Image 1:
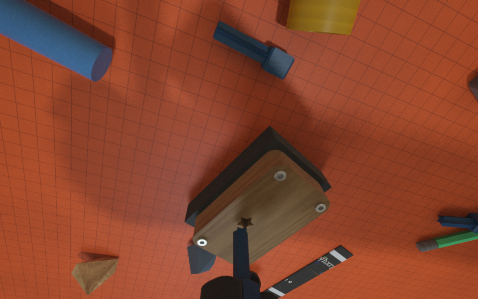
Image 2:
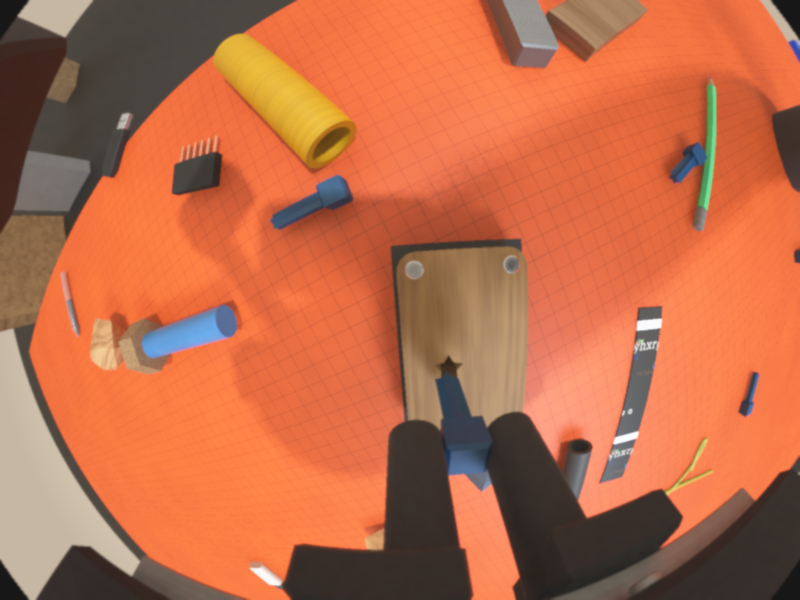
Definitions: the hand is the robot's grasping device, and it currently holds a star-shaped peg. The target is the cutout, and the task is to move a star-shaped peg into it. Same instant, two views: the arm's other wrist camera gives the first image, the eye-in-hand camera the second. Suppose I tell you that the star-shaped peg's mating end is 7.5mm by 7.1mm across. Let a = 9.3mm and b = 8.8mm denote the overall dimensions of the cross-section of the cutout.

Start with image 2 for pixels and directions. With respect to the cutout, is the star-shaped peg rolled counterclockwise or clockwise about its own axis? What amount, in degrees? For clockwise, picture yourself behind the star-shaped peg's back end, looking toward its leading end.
Clockwise, 3°
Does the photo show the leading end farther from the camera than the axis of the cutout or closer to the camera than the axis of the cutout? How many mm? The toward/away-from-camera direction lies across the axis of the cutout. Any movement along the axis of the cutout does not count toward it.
Farther, 3 mm
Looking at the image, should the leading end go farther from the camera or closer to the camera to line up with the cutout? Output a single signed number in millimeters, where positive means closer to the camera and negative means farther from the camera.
3
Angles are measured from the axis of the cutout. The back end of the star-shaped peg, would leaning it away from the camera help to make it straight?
No
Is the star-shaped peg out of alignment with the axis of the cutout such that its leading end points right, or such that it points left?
Left
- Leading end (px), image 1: (240, 230)
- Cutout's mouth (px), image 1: (245, 222)
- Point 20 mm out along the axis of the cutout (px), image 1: (249, 258)
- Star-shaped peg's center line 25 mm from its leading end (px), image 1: (242, 284)
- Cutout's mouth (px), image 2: (448, 368)
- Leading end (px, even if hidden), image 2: (446, 381)
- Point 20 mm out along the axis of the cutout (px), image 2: (453, 396)
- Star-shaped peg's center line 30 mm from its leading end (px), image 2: (463, 446)
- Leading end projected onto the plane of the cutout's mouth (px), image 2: (445, 376)
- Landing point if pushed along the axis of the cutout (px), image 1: (240, 224)
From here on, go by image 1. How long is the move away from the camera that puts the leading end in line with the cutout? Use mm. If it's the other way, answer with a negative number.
-1
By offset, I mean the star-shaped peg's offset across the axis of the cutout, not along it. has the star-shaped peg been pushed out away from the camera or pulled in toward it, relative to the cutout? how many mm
pushed out away from the camera, 1 mm
